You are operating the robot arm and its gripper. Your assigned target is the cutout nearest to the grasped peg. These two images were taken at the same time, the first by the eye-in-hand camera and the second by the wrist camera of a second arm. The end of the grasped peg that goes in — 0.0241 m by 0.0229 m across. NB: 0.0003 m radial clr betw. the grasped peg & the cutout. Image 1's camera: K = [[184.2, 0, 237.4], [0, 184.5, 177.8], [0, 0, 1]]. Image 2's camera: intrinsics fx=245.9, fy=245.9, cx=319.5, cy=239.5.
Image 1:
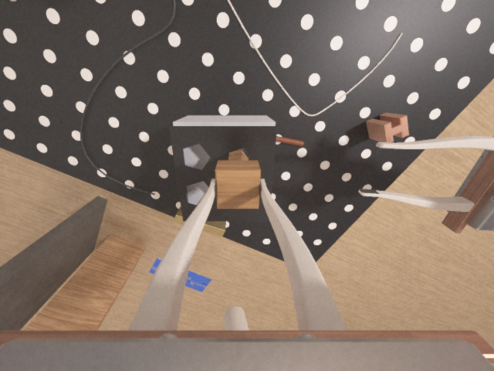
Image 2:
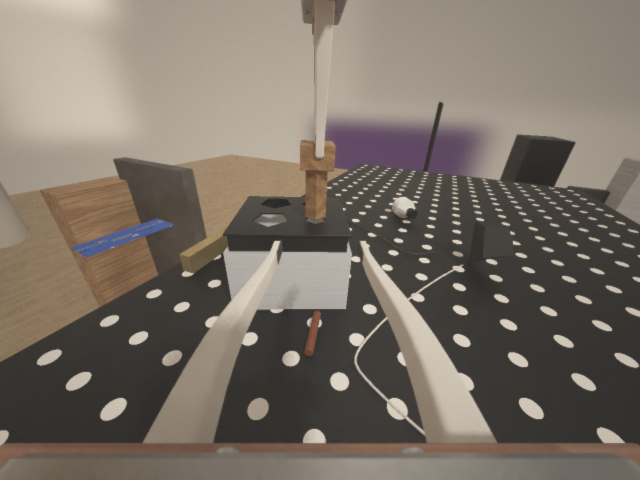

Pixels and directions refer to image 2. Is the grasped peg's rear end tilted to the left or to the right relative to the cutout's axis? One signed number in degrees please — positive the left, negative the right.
0

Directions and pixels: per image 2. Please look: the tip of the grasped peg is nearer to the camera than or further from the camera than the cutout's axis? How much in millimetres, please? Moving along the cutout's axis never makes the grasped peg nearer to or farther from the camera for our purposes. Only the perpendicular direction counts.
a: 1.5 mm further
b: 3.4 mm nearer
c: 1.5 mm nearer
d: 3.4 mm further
d

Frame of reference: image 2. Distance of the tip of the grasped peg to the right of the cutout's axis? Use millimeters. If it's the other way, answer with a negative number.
-0.3
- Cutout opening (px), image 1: (240, 157)
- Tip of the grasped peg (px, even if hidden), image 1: (237, 158)
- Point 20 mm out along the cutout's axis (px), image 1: (240, 163)
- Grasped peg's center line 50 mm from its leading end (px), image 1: (237, 174)
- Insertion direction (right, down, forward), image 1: [0.00, -0.41, 0.91]
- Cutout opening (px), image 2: (315, 219)
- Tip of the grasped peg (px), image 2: (315, 216)
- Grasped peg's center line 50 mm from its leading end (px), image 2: (316, 174)
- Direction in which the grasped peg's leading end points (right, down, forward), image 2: [-0.03, 0.88, 0.47]
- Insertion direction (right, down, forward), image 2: [-0.03, 0.88, 0.47]
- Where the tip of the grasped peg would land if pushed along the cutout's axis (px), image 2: (315, 218)
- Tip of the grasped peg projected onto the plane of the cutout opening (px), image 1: (237, 157)
